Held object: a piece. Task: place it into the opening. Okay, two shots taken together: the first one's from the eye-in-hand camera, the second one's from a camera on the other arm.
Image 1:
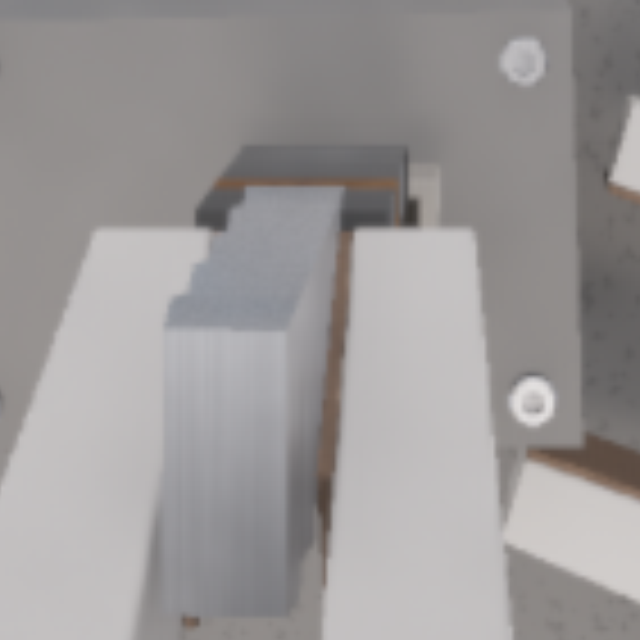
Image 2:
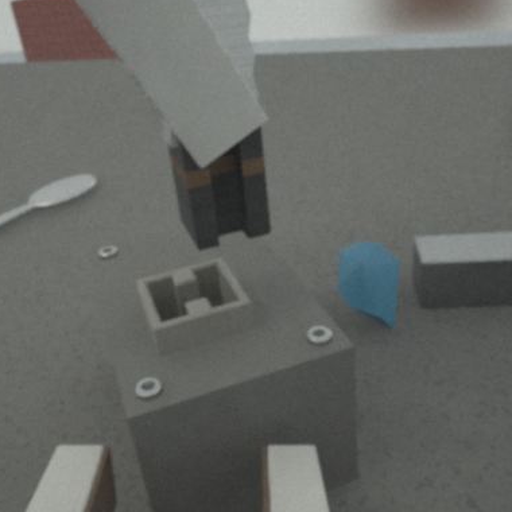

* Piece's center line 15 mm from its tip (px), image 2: (216, 165)
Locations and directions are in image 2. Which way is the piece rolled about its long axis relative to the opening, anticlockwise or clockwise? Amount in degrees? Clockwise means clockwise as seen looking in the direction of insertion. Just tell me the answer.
Clockwise, 0.9 degrees
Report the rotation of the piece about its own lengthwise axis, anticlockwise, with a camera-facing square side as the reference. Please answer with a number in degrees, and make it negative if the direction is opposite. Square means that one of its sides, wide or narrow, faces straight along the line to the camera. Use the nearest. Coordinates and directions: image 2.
+13.0
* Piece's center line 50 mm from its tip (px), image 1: (239, 437)
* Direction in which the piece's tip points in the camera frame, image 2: [0.11, 0.89, 0.45]
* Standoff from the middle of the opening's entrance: 13 mm
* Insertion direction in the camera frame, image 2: [0.11, 0.87, 0.47]
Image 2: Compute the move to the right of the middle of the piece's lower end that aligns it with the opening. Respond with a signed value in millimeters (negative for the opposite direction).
-10
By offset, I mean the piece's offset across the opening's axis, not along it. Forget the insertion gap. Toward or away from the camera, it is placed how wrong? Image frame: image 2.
Too far away from the camera
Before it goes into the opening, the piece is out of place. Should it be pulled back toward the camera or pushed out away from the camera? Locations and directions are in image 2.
Pulled back
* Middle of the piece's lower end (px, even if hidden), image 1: (326, 227)
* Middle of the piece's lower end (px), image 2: (224, 228)
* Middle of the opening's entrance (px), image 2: (190, 289)
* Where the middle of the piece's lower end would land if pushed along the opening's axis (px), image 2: (231, 278)
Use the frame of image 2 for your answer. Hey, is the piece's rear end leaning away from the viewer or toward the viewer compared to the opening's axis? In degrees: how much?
Away, 1.5 degrees
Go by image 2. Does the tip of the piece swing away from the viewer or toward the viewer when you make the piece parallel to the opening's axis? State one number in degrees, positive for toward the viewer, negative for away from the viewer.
-1.5
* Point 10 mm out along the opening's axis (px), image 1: (331, 316)
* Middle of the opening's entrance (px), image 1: (339, 284)
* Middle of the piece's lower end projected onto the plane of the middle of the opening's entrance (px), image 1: (337, 191)
